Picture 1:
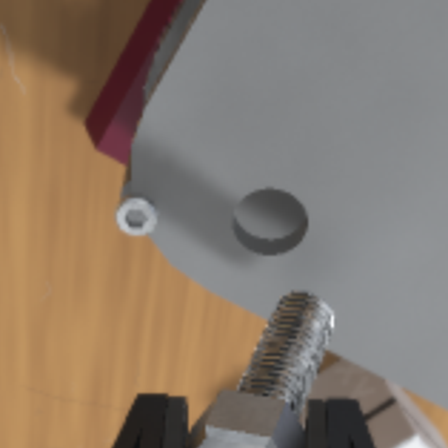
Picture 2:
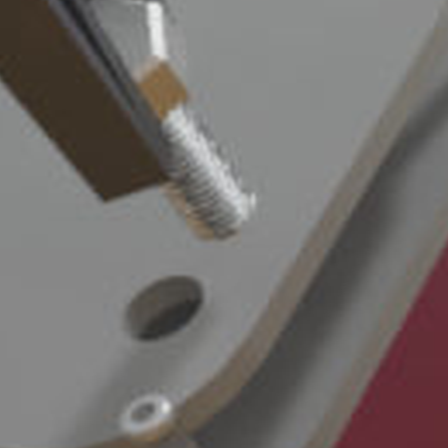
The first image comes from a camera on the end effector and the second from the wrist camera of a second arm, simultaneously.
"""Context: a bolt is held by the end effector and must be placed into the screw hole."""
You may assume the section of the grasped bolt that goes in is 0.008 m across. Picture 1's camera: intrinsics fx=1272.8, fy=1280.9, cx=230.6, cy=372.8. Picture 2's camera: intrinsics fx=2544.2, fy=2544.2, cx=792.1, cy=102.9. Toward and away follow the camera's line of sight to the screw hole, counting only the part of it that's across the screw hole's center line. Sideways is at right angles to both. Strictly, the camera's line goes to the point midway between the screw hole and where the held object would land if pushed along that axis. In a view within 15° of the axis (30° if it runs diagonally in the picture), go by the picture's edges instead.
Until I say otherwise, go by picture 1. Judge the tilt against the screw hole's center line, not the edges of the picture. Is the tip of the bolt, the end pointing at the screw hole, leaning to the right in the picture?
Yes
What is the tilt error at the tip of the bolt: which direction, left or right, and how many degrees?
Right, 14°
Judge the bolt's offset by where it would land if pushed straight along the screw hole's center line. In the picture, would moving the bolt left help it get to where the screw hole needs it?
Yes
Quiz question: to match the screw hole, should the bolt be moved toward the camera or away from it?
Toward it
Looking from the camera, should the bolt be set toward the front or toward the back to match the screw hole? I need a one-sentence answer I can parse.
It should be set toward the front.
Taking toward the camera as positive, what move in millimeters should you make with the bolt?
10 mm
